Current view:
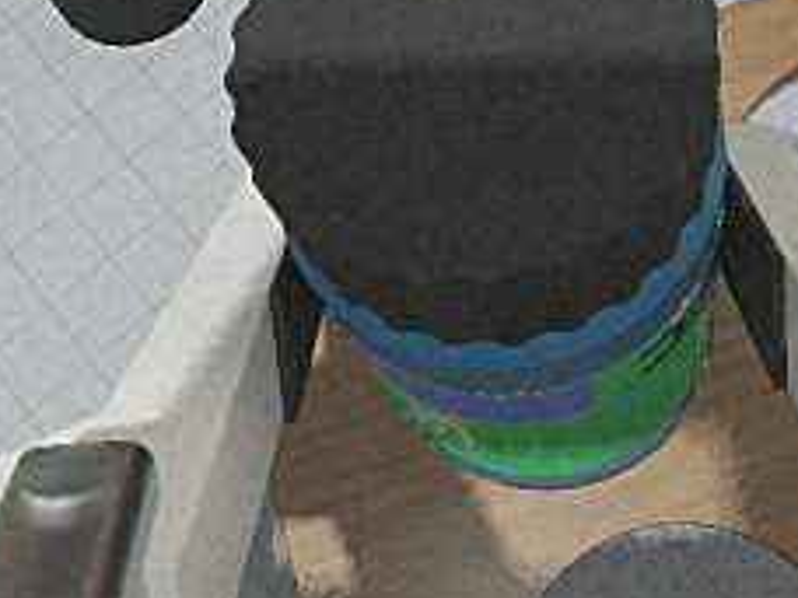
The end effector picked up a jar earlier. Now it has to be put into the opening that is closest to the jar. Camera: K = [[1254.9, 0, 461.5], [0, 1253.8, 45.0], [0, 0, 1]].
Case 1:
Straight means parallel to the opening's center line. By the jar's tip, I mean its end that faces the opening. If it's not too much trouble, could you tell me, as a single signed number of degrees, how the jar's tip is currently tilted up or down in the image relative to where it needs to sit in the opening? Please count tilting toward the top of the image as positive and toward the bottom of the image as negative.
-3°
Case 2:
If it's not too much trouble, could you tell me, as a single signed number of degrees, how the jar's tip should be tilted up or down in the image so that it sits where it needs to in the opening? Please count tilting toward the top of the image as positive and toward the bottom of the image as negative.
+3°
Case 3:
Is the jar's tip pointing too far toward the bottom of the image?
Yes
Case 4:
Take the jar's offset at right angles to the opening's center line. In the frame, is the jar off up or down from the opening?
down
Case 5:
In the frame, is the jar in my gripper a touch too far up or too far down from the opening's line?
down
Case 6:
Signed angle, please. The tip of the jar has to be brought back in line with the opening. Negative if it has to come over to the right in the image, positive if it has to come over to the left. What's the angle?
5°
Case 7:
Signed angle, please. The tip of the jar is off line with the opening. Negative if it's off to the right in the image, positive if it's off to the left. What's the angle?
-5°
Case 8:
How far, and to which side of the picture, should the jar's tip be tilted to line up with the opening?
5° to the left
